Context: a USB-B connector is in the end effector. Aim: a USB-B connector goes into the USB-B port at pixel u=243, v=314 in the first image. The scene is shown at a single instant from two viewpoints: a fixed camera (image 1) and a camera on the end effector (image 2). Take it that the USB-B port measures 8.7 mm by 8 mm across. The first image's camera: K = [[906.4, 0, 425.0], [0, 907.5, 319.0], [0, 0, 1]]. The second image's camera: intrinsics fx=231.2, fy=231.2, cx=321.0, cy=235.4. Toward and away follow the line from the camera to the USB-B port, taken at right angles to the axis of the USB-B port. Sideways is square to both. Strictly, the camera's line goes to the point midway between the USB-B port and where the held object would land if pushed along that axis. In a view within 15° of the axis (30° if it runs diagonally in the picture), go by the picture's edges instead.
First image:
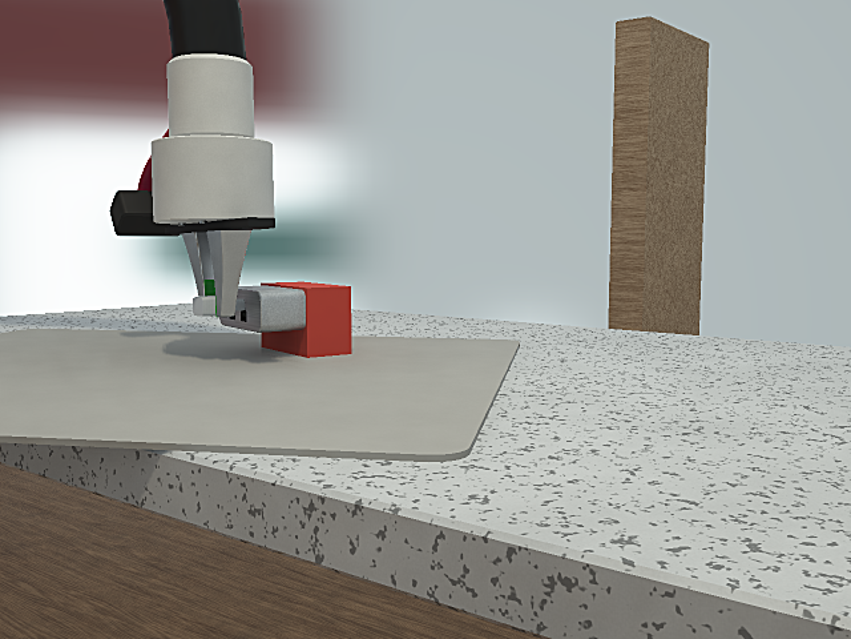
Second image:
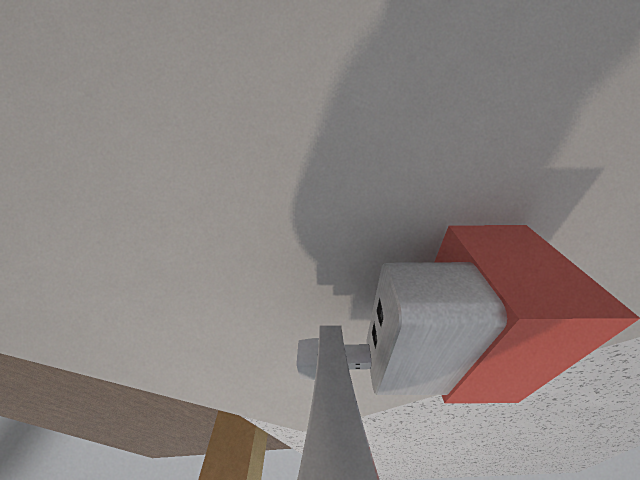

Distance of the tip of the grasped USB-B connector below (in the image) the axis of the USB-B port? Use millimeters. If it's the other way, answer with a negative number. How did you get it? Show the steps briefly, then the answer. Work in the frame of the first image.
Tip at (242, 304), USB-B port at (243, 314)
Gap along the axis ≈ 2.7 mm
Pushed straight in, it lands at (246, 304)
Its miss has a component of 10.5 px toward the top of the picture
Scale that way ≈ 1.57 px/mm
Offset = 10.5 / 1.57 = 6.7 mm
Final answer: -6.7

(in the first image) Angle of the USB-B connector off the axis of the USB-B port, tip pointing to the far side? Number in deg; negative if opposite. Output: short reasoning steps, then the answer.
If it were straight, the USB-B connector would be seen about 65° from end-on
It's seen about 62° from end-on
Its tail end leans 65 - 62 = 3° to the near side, so its tip points to the far side
Final answer: 3

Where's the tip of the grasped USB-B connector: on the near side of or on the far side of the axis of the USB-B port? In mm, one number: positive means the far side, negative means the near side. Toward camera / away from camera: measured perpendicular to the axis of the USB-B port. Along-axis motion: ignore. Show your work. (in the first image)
The first image: tip at (242, 304), USB-B port at (243, 314)
The second image: tip at (370, 357), USB-B port at (374, 335)
Let g be the gap along the axis, d the offset away from the first image's camera, and s the offset downward in the first image
s ≈ -6.7 mm
In the first image it looks 0.3 mm out along the axis: 0.91 g + 0.42 d = 0.3
In the second image it looks 2.7 mm out along the axis: 0.98 g - 0.16 d + 0.11 s = 2.7
Solving: g = 2.7 mm, d = -5.1 mm
Final answer: -5.1

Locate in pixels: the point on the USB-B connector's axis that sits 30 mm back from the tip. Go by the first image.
(198, 306)

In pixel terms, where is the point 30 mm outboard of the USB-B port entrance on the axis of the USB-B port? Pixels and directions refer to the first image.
(198, 317)

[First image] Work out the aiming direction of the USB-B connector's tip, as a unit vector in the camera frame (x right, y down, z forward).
[0.77, -0.06, 0.63]

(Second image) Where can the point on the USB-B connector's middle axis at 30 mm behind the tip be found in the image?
(300, 359)

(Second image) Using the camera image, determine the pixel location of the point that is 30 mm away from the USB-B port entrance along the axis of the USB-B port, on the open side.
(306, 336)

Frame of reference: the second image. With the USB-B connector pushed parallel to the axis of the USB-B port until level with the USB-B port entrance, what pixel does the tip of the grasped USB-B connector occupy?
(376, 357)

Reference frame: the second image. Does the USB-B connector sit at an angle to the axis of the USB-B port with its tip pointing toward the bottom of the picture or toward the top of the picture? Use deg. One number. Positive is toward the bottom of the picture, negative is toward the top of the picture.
-1

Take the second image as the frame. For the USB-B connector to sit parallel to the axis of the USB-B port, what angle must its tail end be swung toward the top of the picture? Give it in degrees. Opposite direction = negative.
1
